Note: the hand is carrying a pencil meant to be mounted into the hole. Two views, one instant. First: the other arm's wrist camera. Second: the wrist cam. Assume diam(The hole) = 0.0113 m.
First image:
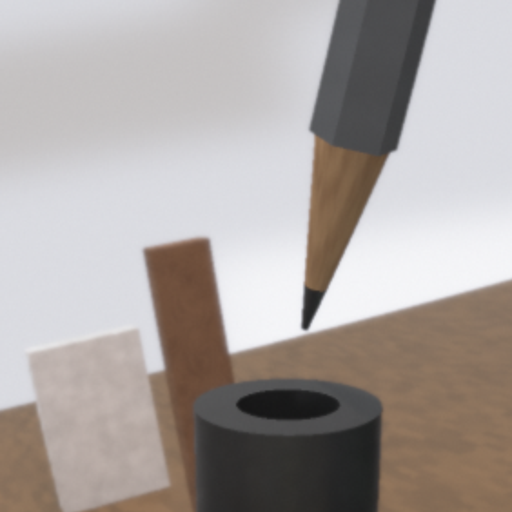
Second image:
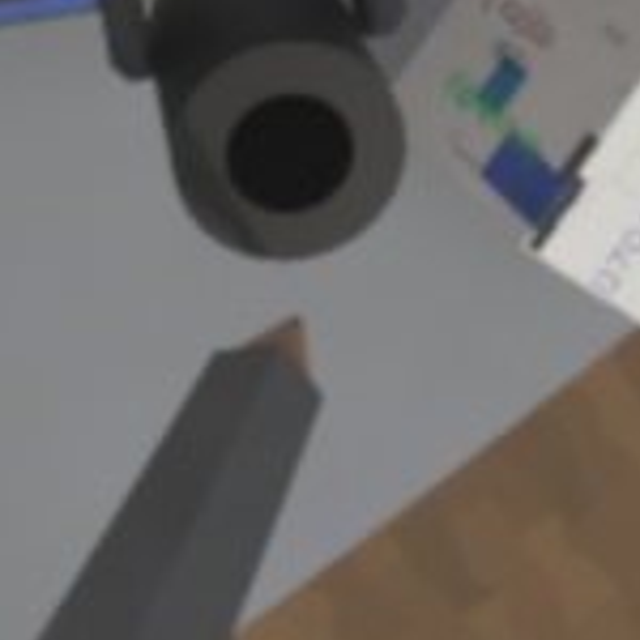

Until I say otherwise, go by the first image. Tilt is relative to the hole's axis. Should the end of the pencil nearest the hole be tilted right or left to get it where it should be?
right
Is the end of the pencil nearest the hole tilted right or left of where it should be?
left
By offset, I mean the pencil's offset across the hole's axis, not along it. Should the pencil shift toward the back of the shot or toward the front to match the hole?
Toward the front
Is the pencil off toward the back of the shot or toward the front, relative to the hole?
Toward the back
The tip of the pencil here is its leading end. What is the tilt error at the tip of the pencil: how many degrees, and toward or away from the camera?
15.0° away from the camera
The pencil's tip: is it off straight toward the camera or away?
Away, by 15.0°.
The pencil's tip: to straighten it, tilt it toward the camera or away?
Toward, by 15.0°.
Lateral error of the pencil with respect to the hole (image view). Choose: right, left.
Right
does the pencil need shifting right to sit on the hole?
no
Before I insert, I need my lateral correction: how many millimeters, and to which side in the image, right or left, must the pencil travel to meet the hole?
1.8 mm, left
